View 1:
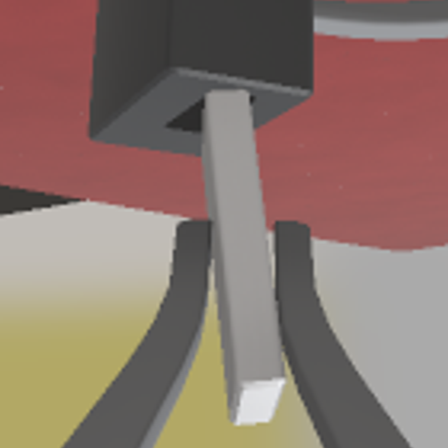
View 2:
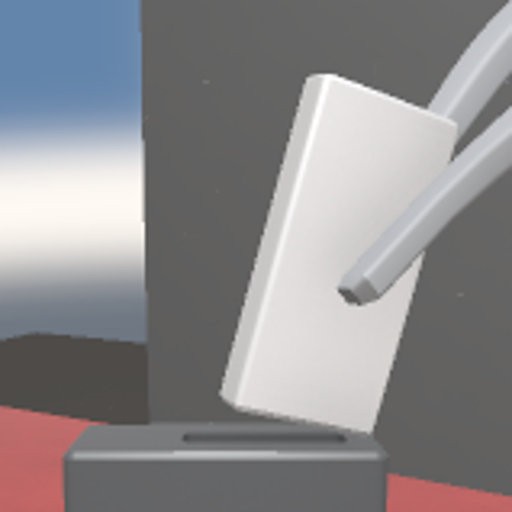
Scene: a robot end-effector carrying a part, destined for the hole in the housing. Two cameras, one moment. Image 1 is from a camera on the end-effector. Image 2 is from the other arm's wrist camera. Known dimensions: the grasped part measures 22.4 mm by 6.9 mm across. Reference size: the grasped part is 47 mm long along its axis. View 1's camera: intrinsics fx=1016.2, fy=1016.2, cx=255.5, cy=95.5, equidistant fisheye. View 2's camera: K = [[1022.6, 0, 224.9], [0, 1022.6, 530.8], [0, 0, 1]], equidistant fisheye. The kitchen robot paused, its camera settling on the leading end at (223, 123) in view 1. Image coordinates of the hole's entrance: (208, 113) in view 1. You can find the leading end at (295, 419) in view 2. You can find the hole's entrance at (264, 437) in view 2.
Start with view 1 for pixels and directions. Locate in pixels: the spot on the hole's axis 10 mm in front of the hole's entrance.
(206, 170)
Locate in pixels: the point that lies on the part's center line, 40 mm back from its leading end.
(250, 358)
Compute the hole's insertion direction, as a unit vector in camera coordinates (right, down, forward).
[0.02, -0.95, 0.32]
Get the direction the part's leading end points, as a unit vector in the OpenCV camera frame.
[-0.11, -0.85, 0.52]
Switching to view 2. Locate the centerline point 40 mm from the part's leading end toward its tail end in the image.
(372, 148)
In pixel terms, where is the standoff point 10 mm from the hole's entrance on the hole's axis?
(264, 368)
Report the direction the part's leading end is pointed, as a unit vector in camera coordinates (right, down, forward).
[-0.26, 0.93, 0.27]
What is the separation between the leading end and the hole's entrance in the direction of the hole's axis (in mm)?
3 mm
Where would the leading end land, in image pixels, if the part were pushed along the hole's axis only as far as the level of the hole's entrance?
(295, 438)
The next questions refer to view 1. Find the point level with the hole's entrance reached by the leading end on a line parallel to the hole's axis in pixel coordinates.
(224, 106)
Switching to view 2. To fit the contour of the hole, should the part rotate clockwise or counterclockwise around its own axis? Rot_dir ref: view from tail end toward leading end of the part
Clockwise
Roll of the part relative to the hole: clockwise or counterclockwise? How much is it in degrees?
Counterclockwise, 21°
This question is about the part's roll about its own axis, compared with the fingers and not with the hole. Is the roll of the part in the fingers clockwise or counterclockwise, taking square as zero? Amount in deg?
Clockwise, 3°
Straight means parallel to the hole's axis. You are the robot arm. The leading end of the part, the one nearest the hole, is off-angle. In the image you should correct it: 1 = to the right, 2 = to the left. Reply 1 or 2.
1
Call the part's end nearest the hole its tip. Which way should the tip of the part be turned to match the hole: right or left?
Right
